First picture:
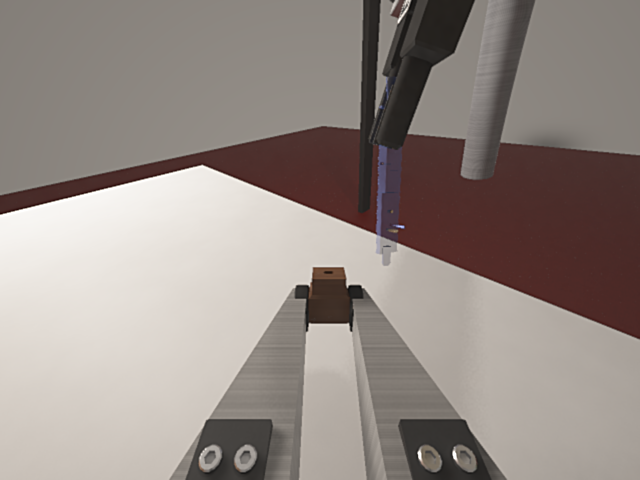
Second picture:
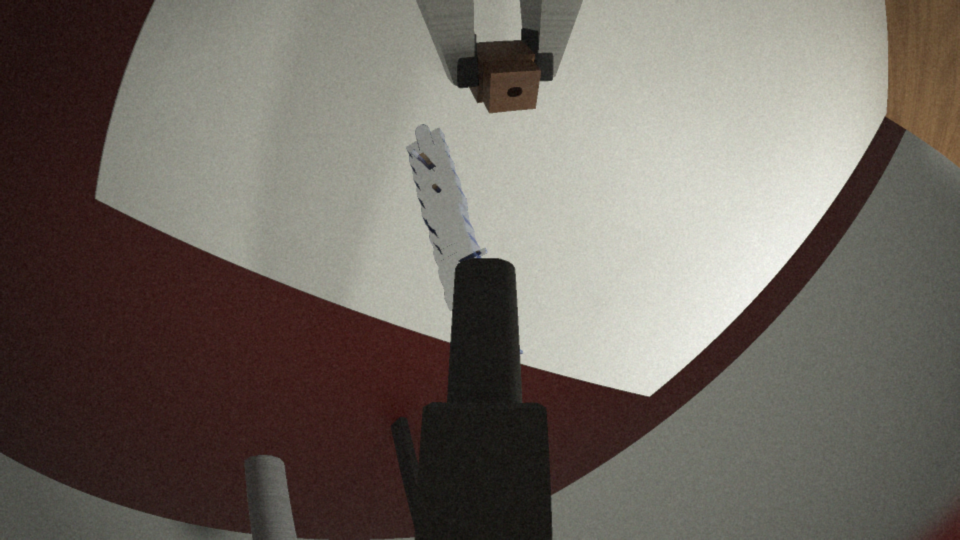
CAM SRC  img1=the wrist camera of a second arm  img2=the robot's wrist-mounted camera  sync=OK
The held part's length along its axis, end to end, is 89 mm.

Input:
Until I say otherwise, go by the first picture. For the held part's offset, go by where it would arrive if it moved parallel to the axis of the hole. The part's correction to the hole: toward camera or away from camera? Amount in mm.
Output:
Toward camera, 14 mm.

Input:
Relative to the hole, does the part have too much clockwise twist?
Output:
No.

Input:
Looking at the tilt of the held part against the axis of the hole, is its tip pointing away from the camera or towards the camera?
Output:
towards

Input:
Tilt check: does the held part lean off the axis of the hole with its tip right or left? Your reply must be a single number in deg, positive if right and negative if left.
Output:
1

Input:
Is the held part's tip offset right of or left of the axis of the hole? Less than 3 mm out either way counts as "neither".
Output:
right

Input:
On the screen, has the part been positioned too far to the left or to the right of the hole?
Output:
It has been positioned too far to the right.

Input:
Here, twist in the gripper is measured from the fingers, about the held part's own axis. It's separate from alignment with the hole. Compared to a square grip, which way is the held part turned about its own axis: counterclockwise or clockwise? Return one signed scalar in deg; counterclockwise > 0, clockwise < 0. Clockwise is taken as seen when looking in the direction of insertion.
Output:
28
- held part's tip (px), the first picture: (386, 265)
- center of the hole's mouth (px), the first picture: (328, 272)
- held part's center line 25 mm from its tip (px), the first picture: (387, 218)
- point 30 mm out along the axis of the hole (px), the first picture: (329, 212)
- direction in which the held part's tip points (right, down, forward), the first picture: [0.02, 0.98, 0.21]
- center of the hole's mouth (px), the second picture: (514, 92)
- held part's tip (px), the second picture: (421, 127)
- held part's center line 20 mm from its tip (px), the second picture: (432, 168)
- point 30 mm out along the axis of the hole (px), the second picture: (551, 148)
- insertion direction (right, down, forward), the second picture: [-0.26, -0.82, 0.51]
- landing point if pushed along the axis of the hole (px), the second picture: (421, 127)
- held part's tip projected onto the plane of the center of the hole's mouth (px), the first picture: (385, 265)

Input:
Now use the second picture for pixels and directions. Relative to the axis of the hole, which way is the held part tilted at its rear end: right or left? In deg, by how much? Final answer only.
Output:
0 degrees
